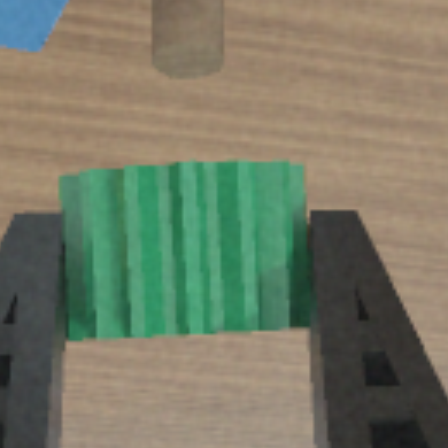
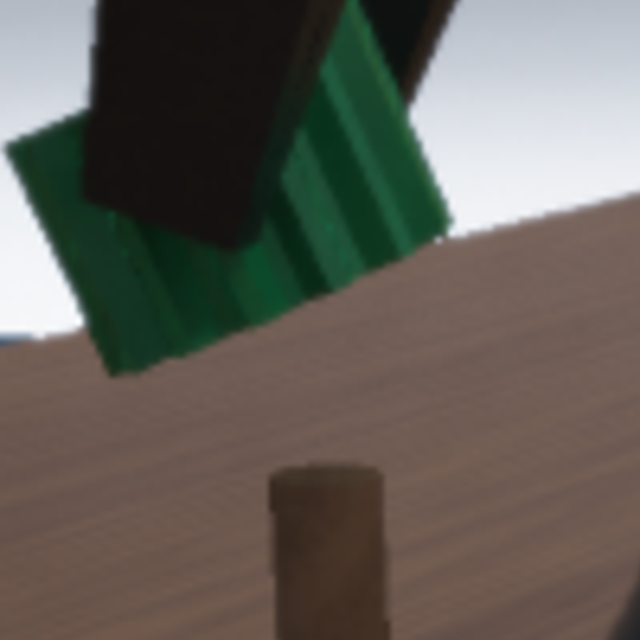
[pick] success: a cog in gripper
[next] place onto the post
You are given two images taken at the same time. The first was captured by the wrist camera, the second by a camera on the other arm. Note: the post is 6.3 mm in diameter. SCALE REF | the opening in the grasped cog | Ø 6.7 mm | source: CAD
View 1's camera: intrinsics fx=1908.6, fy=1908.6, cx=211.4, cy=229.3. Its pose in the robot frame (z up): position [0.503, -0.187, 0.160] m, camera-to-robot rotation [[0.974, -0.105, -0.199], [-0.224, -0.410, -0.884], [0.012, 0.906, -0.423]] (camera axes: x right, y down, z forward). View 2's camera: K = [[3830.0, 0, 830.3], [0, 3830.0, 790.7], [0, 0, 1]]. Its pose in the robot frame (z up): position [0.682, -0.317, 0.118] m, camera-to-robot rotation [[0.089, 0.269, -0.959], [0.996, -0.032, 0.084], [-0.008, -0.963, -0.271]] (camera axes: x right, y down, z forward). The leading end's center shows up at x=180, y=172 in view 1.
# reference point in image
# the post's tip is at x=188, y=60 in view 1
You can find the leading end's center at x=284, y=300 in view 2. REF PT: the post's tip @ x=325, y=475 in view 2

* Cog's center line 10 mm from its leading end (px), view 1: x=186, y=289
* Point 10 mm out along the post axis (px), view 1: x=188, y=164
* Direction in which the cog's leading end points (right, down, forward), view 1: [-0.05, -1.00, 0.05]
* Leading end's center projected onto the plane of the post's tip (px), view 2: x=292, y=471
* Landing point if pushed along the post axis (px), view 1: x=180, y=73
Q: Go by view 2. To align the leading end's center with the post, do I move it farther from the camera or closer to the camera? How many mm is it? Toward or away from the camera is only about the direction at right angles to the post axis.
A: 1.3 mm closer
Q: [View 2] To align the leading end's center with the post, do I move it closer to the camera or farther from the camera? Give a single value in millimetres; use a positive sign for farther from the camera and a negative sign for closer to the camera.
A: -1.3
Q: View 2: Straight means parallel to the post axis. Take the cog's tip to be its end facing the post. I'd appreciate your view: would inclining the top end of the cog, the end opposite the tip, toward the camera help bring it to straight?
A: Yes
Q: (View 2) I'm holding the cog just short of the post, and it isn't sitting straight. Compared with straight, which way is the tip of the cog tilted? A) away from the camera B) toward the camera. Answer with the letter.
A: B
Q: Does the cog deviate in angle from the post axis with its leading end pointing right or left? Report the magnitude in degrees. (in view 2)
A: 22 degrees right
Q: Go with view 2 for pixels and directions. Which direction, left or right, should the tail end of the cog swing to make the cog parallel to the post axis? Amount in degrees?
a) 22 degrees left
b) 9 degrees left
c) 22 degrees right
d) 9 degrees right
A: c
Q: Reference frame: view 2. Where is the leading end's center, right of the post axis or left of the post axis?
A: Left
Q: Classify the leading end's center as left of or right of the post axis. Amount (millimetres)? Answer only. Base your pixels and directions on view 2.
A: 1.9 mm left
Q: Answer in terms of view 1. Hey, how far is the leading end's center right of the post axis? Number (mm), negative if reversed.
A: -0.7
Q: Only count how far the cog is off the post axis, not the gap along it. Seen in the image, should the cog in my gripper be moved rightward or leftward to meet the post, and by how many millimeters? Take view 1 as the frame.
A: Rightward, 0.7 mm
